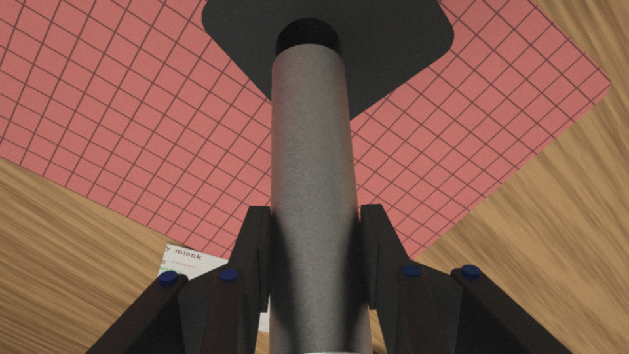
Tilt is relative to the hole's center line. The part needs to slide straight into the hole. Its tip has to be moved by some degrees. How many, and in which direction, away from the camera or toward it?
25.7 degrees, away from the camera.
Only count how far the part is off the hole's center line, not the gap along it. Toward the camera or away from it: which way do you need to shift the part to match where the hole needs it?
Away
